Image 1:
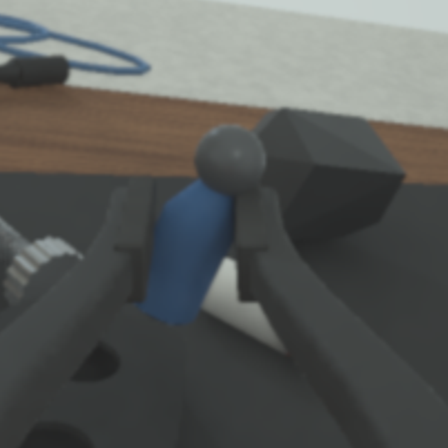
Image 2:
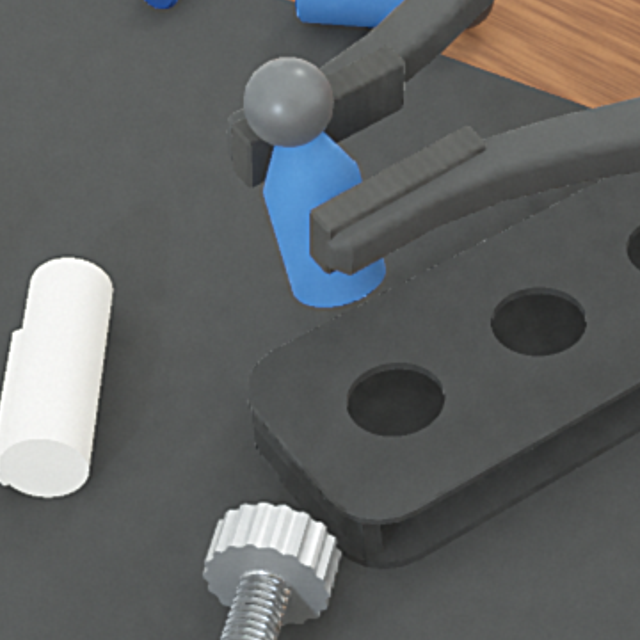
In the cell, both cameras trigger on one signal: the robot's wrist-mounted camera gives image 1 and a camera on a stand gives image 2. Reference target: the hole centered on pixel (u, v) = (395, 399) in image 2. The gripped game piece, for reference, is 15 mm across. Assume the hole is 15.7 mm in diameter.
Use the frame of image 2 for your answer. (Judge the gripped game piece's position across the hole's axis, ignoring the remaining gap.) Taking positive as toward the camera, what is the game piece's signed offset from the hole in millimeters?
-12 mm
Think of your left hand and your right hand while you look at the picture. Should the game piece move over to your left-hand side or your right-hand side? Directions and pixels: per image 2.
It should move over to the right-hand side.
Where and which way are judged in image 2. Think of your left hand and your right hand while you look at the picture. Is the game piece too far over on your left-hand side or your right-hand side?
It's too far over on the left-hand side.
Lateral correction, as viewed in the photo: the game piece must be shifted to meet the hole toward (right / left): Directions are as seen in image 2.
Right
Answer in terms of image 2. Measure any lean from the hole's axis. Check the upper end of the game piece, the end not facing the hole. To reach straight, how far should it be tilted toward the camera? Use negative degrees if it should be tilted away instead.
12°
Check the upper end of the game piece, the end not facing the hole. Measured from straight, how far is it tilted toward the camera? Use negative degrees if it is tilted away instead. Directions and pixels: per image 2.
-12°
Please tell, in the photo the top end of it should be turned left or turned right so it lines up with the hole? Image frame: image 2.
right
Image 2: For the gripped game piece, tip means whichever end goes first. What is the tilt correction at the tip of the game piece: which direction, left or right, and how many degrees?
Left, 8°
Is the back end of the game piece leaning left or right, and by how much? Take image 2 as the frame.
Left, 8°
